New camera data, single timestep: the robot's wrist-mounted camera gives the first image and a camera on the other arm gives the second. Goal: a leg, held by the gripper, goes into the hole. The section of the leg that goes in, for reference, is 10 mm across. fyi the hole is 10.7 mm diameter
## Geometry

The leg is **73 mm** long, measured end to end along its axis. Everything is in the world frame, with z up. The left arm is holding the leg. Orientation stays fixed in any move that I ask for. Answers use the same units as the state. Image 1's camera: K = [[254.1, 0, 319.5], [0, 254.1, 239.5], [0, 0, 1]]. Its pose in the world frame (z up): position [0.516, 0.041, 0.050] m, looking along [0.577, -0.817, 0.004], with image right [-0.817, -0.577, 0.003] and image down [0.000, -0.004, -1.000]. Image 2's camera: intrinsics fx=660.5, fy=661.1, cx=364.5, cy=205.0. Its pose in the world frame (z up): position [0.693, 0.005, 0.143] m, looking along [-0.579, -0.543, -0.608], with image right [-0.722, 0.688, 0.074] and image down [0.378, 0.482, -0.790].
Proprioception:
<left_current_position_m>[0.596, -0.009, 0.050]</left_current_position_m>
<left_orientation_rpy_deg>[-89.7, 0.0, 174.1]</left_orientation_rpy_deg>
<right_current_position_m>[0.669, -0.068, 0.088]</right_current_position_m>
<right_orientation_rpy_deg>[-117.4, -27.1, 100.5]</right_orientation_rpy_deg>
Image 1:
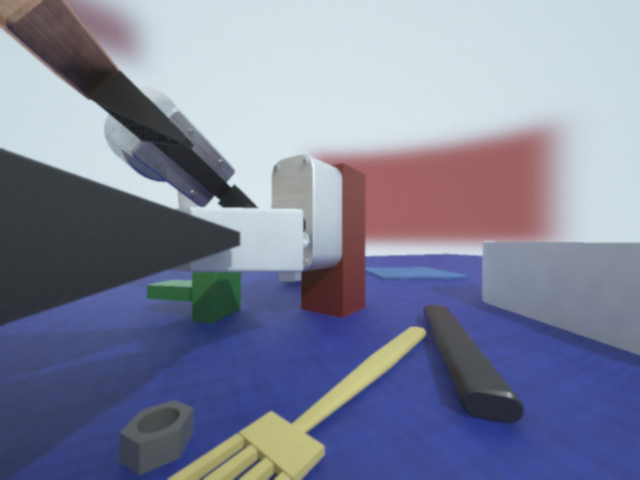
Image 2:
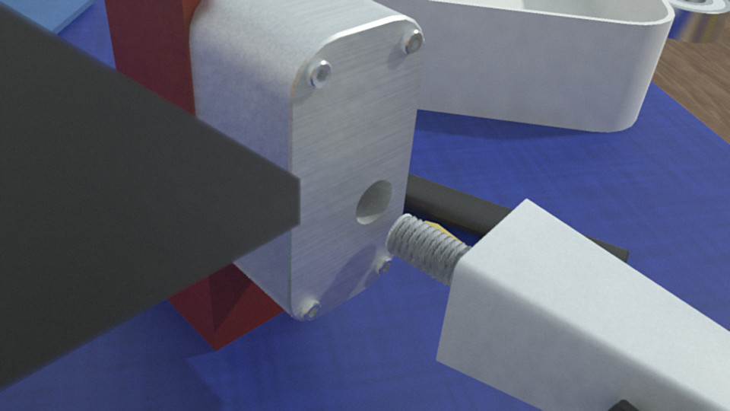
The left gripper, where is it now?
[0.596, -0.009, 0.050]
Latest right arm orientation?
[-117.4, -27.1, 100.5]
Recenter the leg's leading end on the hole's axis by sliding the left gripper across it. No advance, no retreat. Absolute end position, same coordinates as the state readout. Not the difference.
[0.601, -0.009, 0.059]
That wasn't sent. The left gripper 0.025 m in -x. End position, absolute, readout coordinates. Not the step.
[0.571, -0.009, 0.050]
